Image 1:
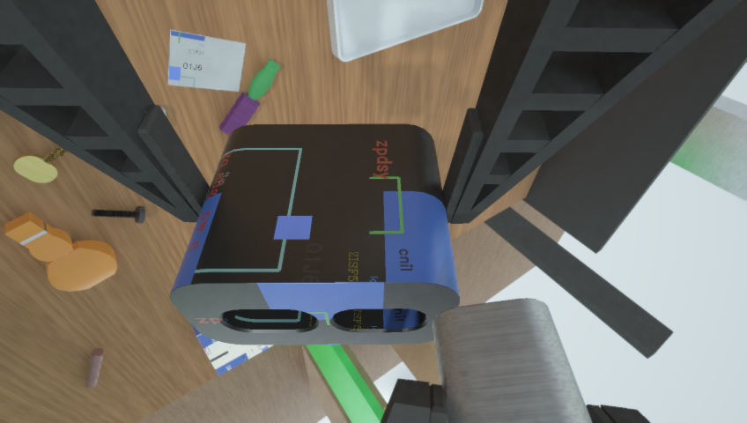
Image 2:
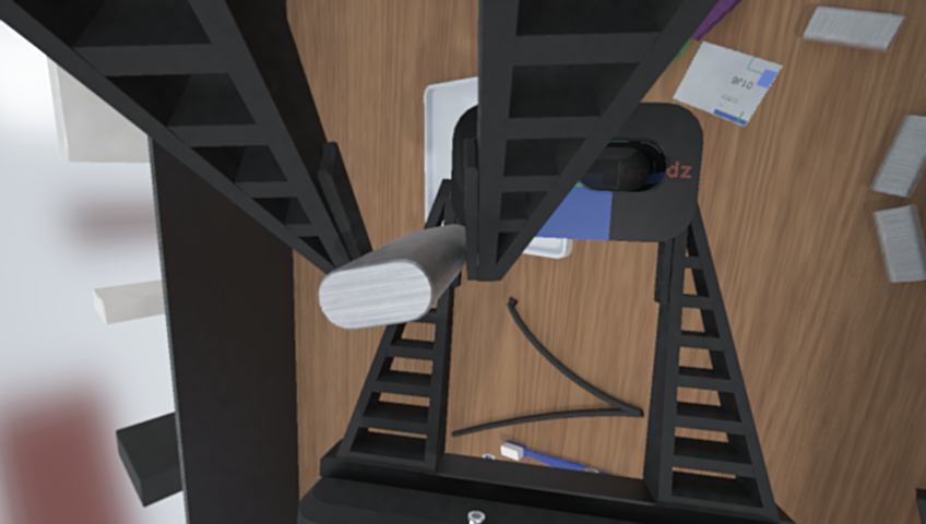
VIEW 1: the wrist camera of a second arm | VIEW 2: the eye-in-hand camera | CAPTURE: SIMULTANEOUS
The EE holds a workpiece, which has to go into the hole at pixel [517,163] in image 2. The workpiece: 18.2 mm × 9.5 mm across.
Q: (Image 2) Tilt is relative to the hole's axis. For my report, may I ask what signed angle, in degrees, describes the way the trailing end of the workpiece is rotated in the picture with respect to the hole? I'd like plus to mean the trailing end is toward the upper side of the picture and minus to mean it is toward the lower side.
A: -3°

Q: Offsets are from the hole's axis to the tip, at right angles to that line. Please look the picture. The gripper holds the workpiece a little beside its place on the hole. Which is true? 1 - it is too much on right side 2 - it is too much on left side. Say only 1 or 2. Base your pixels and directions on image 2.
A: 2

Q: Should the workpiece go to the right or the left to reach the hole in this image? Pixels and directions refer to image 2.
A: The right

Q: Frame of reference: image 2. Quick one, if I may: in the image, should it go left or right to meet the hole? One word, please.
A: right

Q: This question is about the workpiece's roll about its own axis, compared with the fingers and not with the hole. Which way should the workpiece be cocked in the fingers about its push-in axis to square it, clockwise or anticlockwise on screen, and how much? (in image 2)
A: clockwise, 10°

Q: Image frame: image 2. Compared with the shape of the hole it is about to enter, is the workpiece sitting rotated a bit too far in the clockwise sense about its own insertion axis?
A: No

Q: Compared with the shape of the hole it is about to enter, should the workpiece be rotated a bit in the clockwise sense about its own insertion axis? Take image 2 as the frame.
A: Yes

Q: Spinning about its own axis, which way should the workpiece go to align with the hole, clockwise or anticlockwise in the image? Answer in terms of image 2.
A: It should go clockwise.

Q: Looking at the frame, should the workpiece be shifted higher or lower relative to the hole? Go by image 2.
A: Higher

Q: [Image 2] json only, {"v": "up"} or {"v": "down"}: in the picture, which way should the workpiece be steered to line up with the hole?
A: {"v": "up"}

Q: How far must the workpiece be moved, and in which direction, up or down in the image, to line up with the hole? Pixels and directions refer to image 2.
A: 19 mm up
